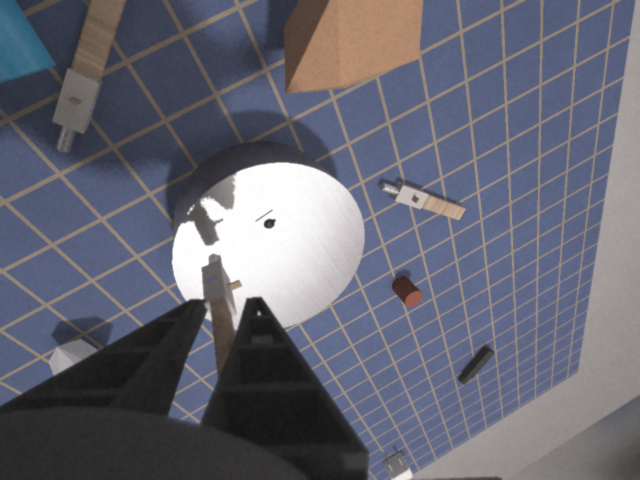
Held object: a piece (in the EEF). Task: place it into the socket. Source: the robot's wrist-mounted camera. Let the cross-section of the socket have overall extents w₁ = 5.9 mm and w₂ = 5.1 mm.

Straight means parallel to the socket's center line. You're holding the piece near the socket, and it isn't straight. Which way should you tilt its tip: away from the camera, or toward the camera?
away
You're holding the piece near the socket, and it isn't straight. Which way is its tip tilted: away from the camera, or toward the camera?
toward
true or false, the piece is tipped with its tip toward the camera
true
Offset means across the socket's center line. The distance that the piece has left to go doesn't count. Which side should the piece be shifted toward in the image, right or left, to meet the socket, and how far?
Right, 26.3 mm
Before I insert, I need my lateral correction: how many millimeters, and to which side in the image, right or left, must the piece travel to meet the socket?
26.3 mm, right
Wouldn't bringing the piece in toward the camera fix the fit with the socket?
Yes
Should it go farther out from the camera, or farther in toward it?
Farther in toward the camera, 4.5 mm.
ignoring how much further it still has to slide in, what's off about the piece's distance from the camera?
it's too far
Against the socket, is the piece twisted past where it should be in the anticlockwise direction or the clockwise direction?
clockwise
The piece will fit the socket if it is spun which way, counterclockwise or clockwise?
counterclockwise
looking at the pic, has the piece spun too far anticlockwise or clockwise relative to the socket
clockwise
